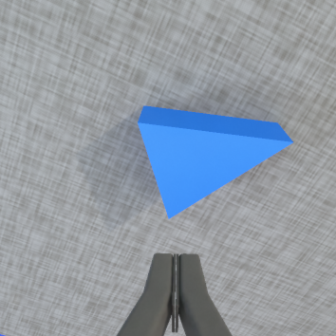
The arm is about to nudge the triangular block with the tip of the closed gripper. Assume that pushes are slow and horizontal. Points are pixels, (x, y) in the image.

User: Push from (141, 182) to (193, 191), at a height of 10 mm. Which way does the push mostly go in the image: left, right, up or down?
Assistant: right

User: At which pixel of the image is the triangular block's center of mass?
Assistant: (197, 152)

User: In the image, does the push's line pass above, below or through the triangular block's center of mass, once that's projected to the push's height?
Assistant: Below it

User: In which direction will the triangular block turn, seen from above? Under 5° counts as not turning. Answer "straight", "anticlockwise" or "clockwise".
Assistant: anticlockwise
